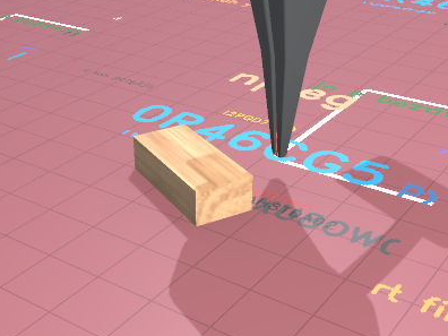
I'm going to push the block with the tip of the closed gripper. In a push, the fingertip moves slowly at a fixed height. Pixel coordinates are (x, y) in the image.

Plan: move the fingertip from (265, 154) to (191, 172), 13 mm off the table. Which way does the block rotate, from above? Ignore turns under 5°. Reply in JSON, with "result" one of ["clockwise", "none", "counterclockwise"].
{"result": "clockwise"}
